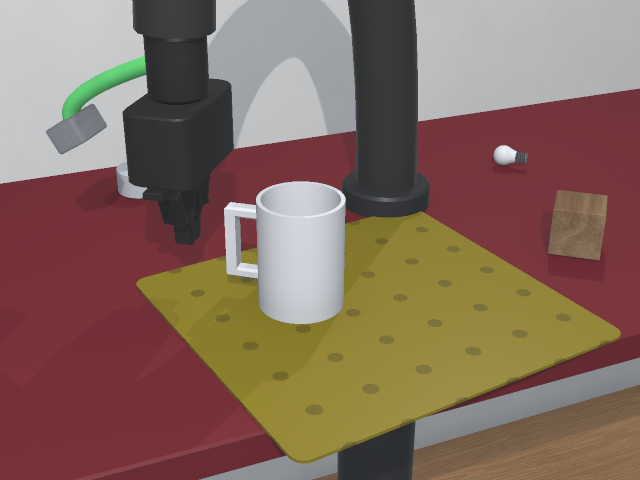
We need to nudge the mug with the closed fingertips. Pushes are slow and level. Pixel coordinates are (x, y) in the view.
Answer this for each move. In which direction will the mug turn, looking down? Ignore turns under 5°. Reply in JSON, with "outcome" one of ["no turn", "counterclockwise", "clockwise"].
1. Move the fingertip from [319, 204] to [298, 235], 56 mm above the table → {"outcome": "no turn"}
